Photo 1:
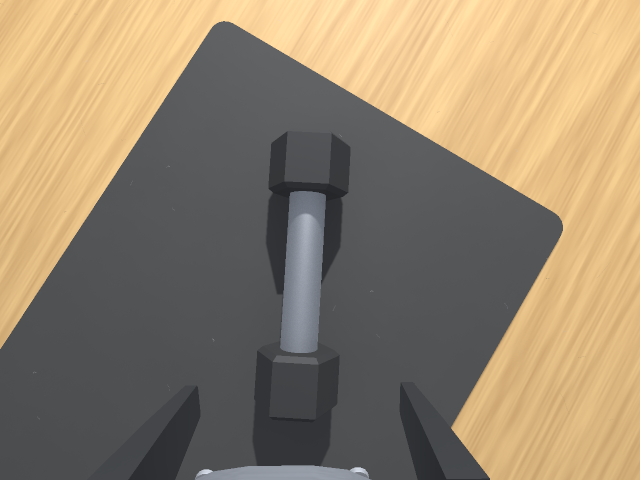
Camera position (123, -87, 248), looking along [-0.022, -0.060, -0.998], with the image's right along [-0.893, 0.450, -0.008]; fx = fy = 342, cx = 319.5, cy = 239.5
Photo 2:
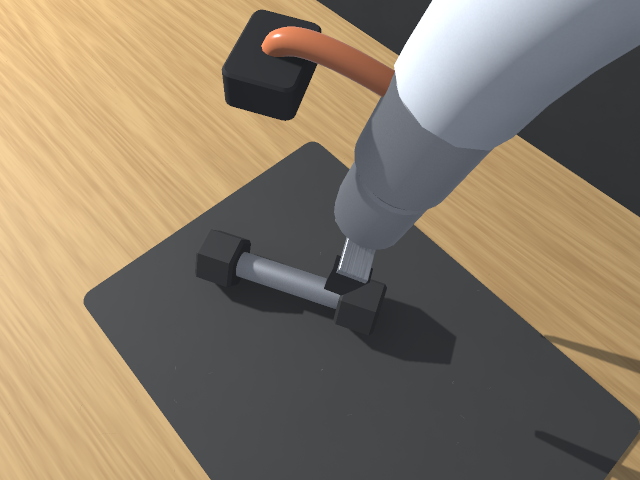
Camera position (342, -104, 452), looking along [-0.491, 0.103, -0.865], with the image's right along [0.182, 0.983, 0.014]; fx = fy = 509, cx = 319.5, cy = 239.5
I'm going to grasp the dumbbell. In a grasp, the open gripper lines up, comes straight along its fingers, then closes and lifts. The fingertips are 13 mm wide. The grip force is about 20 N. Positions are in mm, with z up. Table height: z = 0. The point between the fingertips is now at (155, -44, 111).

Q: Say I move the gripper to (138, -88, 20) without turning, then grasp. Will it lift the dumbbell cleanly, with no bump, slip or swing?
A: Yes.

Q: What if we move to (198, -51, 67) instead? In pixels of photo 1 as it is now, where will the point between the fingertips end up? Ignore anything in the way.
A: (223, 391)

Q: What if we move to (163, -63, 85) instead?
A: (268, 347)

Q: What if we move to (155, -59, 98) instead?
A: (285, 353)

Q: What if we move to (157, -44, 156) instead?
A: (278, 472)

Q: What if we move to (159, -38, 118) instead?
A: (294, 427)

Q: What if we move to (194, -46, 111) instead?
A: (205, 439)

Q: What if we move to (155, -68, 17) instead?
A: (292, 308)
